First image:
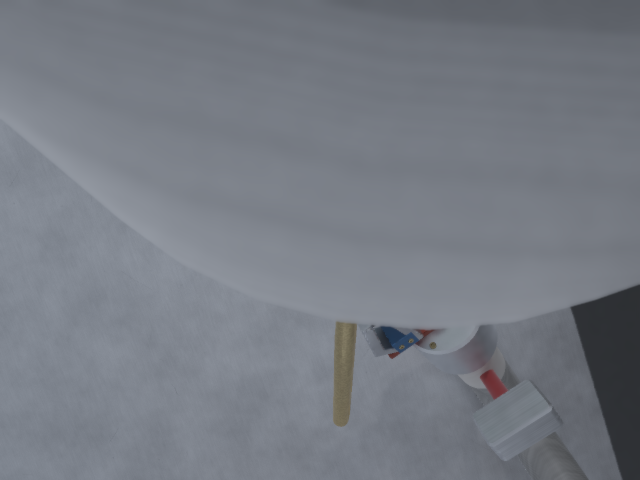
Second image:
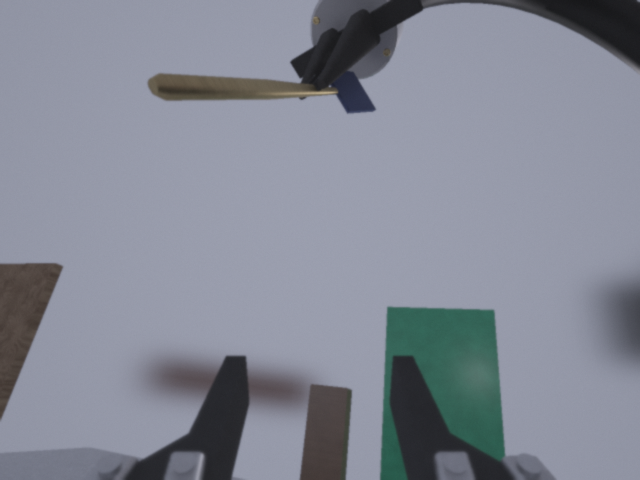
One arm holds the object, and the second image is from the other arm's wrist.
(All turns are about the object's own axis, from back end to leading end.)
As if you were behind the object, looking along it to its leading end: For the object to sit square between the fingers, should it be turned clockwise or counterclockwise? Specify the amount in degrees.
15 degrees counterclockwise
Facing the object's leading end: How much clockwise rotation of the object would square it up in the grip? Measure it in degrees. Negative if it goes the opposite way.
15
